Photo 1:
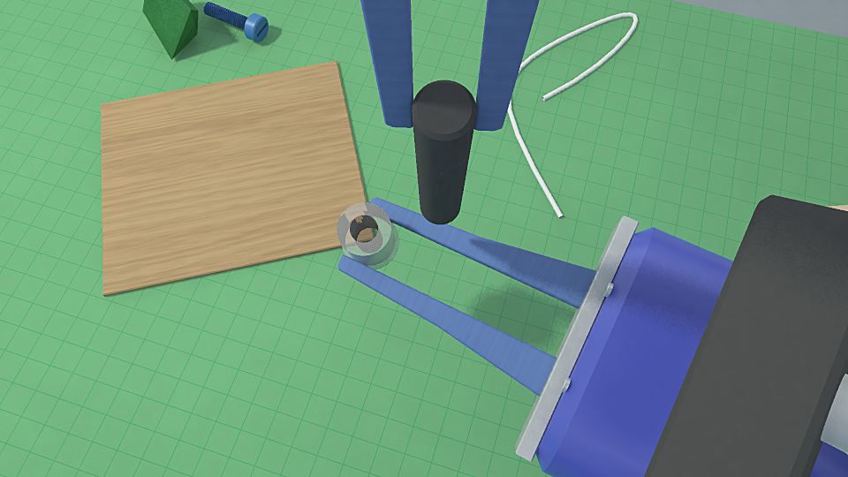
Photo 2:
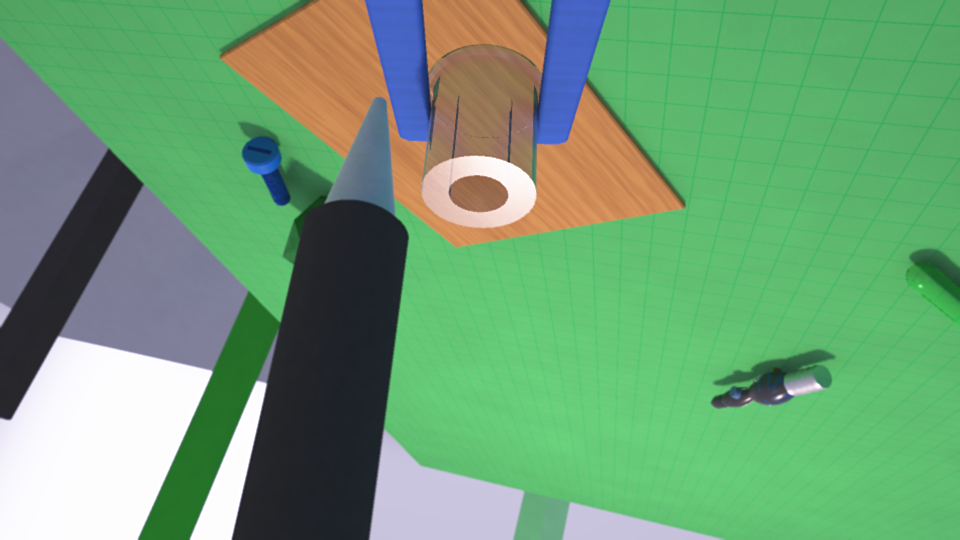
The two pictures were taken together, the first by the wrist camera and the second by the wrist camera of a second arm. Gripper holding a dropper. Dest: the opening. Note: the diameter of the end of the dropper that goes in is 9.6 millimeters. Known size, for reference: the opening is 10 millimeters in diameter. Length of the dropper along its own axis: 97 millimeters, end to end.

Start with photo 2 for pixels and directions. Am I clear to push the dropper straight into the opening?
Not yet. Shift the dropper 16 mm right and 21 mm away from the camera. Then push it straight in.
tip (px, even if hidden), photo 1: (439, 220)
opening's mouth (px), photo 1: (363, 228)
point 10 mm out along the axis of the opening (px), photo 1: (360, 222)
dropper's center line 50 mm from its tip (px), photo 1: (441, 178)
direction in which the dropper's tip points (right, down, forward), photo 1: [0.02, 0.20, 0.98]
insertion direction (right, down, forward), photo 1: [0.02, 0.20, 0.98]
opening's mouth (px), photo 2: (478, 194)
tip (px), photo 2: (379, 101)
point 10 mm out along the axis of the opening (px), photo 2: (474, 244)
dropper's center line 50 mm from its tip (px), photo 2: (315, 462)
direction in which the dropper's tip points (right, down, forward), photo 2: [0.05, -0.85, 0.53]
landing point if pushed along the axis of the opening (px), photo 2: (382, 88)
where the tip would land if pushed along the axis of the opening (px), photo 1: (439, 222)
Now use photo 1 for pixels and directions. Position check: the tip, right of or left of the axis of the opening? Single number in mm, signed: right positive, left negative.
26
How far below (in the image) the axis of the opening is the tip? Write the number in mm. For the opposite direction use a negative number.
-2
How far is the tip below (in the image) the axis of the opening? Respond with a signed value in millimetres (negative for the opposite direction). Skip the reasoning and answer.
-2
